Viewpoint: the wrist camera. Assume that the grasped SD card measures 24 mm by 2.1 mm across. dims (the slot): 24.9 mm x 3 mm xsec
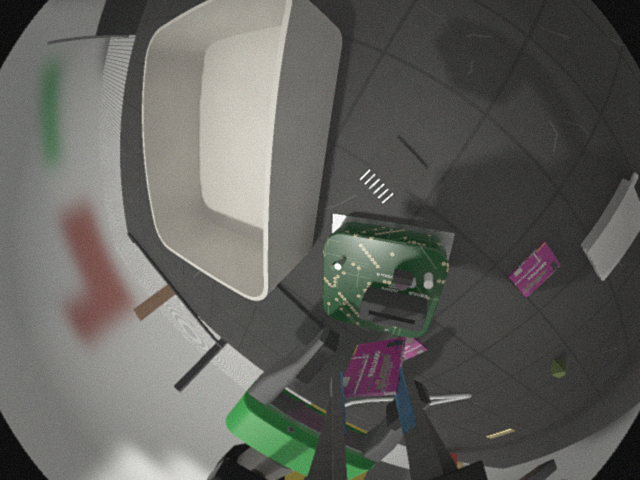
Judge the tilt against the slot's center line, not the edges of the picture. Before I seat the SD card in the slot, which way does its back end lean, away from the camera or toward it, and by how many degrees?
Toward the camera, by 6 degrees.
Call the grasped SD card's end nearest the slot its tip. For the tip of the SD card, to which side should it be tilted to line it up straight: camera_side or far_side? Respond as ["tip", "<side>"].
["tip", "camera_side"]
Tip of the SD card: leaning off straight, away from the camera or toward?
Away
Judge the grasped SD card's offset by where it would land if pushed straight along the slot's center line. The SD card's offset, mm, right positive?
-1.6 mm
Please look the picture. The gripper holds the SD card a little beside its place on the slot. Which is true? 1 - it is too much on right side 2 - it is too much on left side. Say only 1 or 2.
2
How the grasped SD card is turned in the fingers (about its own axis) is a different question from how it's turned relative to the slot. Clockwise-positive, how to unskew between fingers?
+26°
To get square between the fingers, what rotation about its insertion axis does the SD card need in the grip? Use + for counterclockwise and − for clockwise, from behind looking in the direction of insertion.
-26°
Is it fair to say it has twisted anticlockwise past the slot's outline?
Yes
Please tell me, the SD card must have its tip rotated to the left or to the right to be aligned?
To the right.
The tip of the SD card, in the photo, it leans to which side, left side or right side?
left
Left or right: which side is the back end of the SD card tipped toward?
Right
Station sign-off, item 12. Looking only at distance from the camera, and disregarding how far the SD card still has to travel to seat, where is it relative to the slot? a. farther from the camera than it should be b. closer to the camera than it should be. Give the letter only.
a
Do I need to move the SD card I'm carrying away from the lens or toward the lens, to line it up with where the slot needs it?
I need to move it toward the lens.
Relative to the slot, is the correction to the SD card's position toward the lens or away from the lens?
Toward the lens
